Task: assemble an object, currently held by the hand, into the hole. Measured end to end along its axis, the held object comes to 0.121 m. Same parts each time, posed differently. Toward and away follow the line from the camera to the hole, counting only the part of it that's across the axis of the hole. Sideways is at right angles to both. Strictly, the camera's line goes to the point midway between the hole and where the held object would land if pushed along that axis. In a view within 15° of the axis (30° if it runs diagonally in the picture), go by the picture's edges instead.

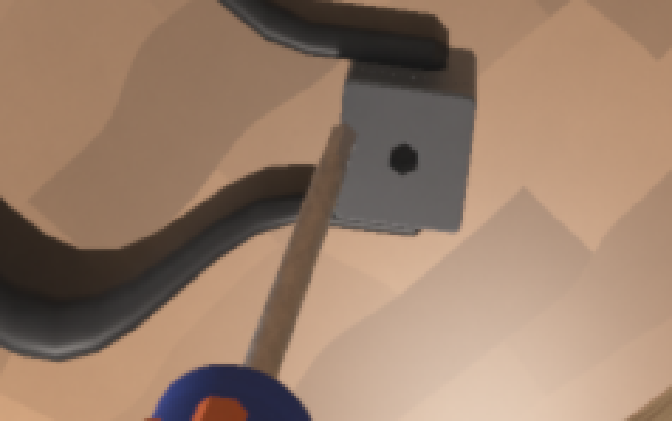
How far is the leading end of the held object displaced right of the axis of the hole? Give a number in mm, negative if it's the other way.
-8

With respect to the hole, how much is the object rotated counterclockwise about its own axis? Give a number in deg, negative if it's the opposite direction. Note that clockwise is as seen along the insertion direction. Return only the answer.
-8

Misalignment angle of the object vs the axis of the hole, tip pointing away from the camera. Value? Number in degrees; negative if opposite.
-6

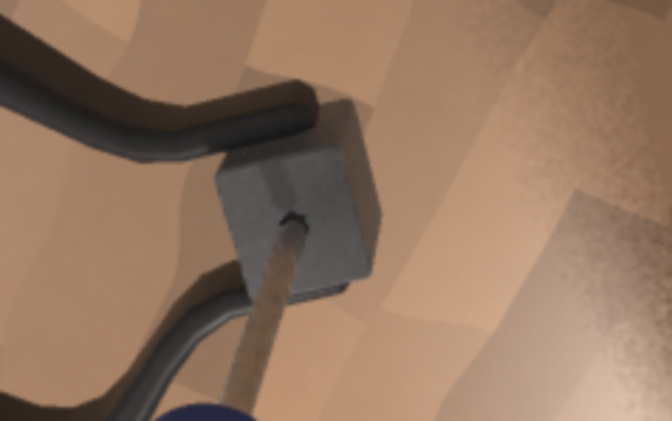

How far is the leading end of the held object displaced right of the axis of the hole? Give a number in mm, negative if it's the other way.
0

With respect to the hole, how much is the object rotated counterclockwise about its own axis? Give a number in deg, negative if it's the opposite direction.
2

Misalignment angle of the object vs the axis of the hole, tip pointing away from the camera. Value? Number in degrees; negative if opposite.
0

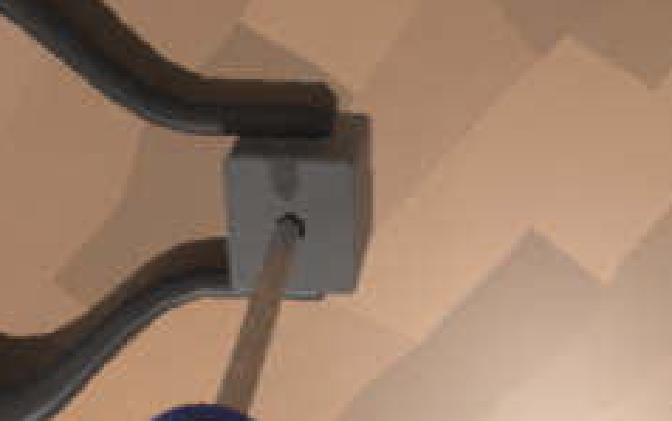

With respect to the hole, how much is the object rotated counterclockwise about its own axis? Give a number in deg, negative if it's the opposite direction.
0

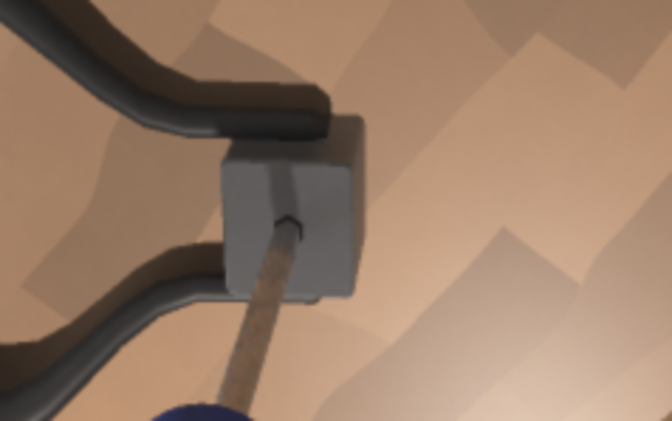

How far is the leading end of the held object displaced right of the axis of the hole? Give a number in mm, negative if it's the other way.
0

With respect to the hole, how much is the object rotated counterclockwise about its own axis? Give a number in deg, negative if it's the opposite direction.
0

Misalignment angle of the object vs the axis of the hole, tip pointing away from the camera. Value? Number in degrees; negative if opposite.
0
